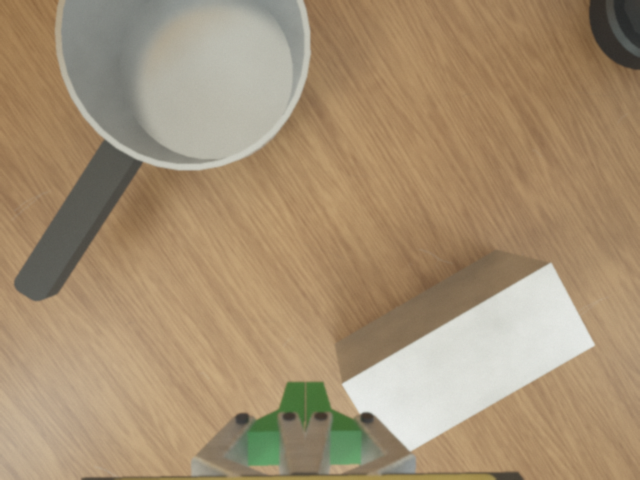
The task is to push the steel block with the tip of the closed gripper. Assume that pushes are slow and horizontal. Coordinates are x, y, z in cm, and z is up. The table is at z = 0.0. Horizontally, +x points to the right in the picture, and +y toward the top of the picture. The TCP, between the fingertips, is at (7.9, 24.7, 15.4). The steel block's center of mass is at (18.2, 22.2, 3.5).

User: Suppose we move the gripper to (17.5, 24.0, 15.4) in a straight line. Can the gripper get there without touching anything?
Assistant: Yes.
